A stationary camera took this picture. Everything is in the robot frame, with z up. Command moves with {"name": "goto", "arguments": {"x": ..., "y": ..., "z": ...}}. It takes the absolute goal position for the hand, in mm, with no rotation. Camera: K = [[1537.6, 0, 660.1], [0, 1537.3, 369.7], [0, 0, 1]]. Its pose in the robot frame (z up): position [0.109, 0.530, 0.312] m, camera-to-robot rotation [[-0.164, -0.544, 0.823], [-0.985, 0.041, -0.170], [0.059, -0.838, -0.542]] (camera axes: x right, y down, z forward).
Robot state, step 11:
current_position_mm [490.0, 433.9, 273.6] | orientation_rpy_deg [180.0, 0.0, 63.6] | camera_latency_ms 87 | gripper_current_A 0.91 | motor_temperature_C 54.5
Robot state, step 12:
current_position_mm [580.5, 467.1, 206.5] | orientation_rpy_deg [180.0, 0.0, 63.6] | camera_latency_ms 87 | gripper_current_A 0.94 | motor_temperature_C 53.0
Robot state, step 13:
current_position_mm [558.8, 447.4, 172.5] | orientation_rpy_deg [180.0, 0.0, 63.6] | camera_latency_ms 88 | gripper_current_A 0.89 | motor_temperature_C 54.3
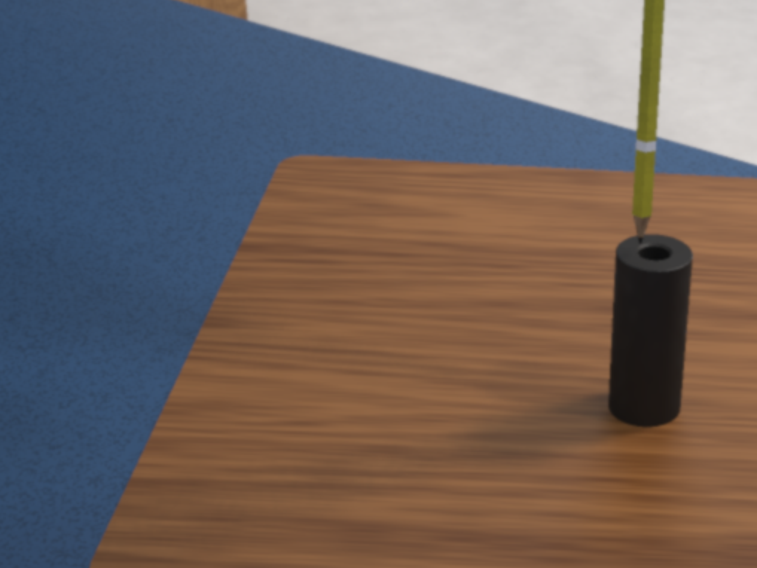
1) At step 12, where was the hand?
[580.5, 467.1, 206.5]
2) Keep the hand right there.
{"name": "goto", "arguments": {"x": 558.8, "y": 447.4, "z": 172.5}}
